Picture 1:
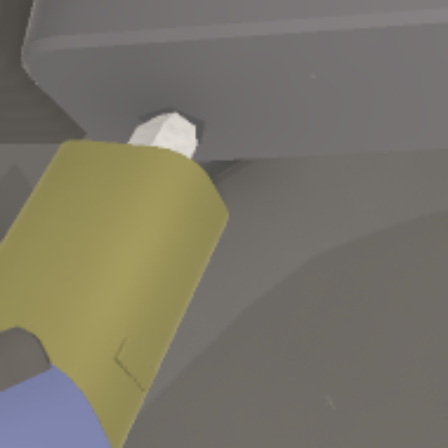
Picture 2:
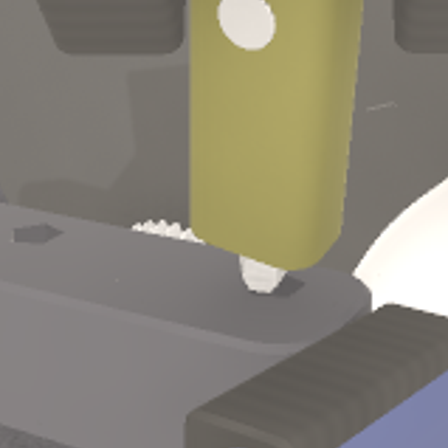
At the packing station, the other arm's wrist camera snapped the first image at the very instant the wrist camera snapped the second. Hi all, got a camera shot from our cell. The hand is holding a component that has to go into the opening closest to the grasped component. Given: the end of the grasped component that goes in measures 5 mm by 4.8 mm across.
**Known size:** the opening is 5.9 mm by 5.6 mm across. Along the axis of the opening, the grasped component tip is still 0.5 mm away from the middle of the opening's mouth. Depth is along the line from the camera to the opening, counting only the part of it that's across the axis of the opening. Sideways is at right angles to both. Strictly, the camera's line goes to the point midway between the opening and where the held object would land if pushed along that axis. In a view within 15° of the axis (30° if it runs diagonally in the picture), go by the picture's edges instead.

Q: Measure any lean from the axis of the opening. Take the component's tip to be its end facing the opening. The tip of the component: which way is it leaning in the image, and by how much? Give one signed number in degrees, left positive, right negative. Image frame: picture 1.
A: -14°
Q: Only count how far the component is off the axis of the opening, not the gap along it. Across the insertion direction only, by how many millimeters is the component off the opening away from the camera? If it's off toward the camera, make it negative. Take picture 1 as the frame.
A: -1.2 mm
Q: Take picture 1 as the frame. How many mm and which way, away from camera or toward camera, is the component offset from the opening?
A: 1.2 mm toward the camera.
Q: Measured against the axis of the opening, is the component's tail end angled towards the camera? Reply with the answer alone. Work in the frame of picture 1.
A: yes
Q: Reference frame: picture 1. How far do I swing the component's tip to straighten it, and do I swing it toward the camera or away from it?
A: 6°, toward the camera
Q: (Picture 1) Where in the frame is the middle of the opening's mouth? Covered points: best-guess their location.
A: (175, 126)
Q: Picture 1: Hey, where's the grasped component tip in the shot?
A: (177, 124)
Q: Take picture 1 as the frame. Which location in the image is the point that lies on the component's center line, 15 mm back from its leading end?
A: (99, 270)
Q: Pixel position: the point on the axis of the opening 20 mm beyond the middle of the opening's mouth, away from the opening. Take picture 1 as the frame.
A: (138, 350)
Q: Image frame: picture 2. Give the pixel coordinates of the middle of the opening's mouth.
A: (274, 285)
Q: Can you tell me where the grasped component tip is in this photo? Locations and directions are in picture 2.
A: (262, 282)
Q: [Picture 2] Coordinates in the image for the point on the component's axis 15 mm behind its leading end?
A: (269, 148)
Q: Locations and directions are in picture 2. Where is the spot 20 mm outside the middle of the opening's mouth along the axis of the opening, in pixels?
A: (273, 78)
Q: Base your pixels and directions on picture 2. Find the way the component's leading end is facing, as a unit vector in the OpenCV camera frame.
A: [-0.02, 0.79, 0.61]
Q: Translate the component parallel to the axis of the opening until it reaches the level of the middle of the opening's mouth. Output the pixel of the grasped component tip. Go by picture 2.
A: (262, 287)
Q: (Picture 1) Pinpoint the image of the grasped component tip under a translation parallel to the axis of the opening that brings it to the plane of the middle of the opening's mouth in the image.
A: (178, 119)
